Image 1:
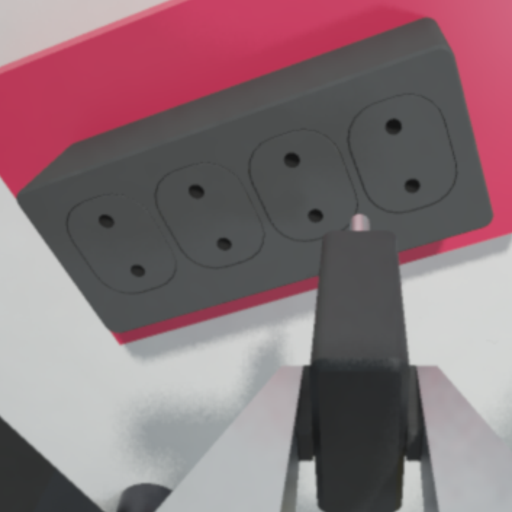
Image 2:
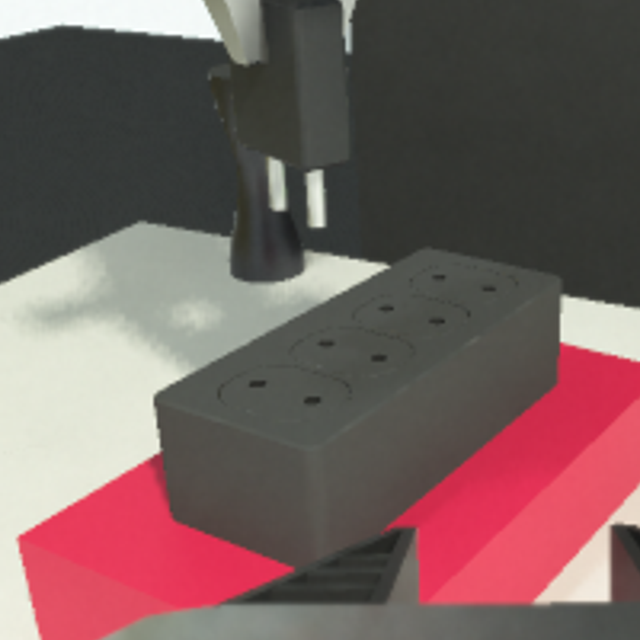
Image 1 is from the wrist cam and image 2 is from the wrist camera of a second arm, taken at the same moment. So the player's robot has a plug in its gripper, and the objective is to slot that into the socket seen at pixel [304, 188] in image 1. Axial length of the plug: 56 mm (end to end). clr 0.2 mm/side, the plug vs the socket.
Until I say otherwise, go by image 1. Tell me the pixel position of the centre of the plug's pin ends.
(359, 258)
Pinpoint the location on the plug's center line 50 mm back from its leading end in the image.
(359, 419)
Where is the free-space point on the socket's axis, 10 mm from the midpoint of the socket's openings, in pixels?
(301, 203)
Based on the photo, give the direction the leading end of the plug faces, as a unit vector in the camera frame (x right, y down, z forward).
[0.00, -0.54, 0.84]
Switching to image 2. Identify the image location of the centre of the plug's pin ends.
(298, 217)
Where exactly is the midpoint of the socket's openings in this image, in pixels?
(352, 350)
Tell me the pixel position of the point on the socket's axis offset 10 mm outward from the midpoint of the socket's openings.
(350, 319)
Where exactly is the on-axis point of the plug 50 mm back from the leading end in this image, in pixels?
(282, 19)
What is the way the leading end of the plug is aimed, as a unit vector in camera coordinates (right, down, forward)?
[0.00, 0.88, 0.48]
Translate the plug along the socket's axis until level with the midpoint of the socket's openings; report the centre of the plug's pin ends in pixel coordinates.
(310, 370)
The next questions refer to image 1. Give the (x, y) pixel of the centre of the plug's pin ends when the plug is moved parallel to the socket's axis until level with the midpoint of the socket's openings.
(359, 178)
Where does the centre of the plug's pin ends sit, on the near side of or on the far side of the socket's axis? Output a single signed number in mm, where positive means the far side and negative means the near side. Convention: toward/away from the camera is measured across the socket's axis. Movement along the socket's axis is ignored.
-5.0
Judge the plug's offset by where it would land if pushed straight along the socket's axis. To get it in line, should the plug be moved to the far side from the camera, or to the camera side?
To the far side from the camera, 5.0 mm.
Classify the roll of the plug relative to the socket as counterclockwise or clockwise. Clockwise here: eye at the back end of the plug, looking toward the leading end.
Clockwise
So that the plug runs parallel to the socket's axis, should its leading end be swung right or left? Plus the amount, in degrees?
0°
